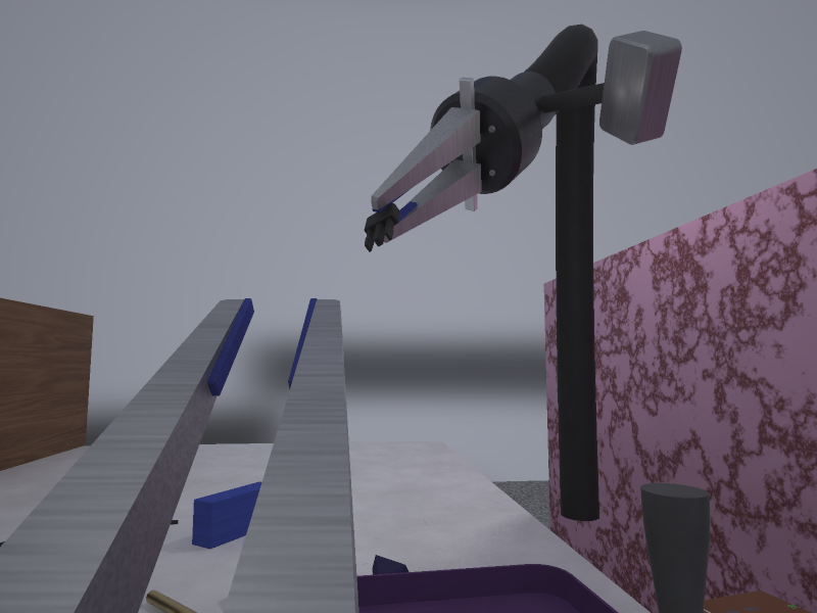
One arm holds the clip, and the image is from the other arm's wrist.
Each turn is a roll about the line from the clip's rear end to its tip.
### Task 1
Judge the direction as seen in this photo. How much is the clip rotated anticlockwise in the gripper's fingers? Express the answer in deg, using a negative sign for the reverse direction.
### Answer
27
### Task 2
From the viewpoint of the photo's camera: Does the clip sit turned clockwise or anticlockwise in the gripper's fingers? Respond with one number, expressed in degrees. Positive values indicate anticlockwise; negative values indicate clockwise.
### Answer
27
